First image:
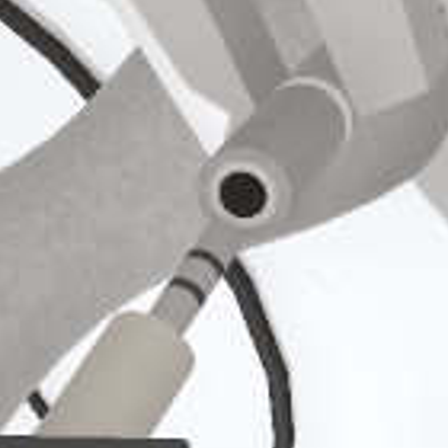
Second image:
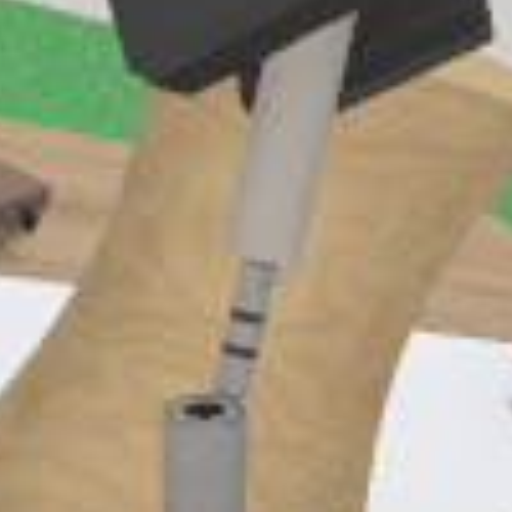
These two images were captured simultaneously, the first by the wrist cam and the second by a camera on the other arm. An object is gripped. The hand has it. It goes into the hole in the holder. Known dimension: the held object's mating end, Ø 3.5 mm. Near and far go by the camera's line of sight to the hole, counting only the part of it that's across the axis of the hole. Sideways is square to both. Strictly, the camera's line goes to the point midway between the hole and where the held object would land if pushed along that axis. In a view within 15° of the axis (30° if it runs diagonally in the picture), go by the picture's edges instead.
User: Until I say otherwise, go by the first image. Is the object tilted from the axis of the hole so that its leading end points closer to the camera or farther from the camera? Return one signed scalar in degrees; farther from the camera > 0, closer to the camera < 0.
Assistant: -17

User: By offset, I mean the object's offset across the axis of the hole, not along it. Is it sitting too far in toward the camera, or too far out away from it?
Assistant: Too far out away from it

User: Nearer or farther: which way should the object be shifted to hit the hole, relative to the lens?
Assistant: Nearer
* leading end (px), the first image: (226, 231)
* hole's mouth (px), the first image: (242, 194)
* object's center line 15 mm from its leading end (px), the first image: (145, 354)
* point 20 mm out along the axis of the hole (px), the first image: (144, 306)
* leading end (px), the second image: (230, 395)
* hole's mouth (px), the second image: (204, 410)
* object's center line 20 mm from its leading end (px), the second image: (273, 199)
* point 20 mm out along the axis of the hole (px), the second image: (203, 213)
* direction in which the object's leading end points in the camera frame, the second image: [-0.22, 0.97, 0.06]
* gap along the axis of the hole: 1 mm
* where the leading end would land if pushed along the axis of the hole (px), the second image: (230, 400)
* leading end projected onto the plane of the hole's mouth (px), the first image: (229, 229)
